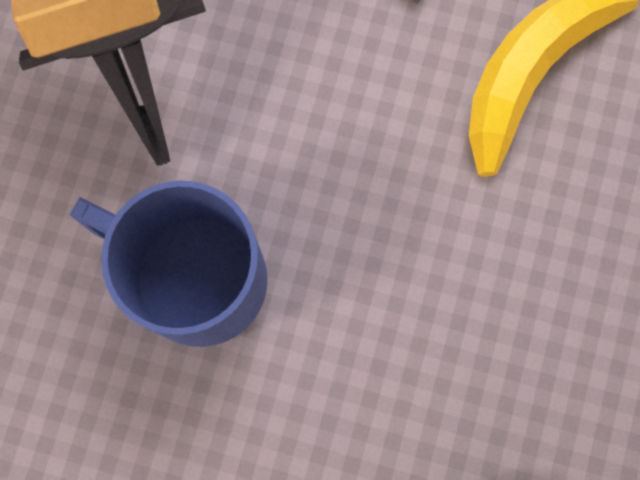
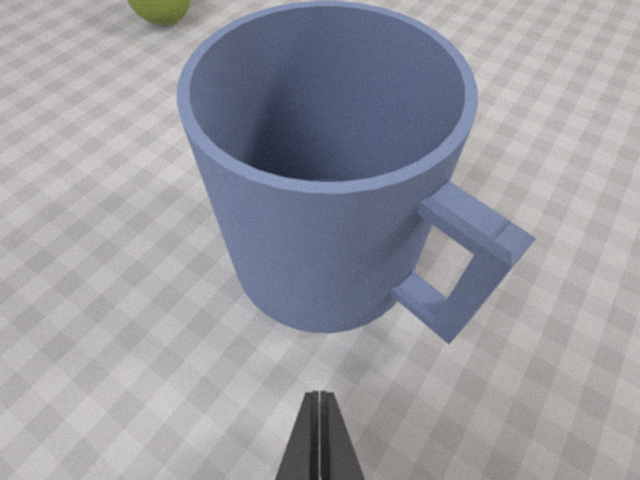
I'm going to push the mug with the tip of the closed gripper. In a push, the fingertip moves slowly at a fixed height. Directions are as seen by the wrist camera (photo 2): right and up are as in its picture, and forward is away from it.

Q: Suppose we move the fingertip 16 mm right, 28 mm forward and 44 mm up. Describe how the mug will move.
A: It slides, and turns counterclockwise by about 10° (seen from above).

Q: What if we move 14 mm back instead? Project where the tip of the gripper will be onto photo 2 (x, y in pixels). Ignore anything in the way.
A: [319, 430]

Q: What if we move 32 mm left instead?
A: [220, 410]

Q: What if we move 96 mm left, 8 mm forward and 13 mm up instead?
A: [40, 361]

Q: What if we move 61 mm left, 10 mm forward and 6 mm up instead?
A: [144, 381]

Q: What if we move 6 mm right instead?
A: [338, 410]

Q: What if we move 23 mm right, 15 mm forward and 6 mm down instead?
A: [382, 410]
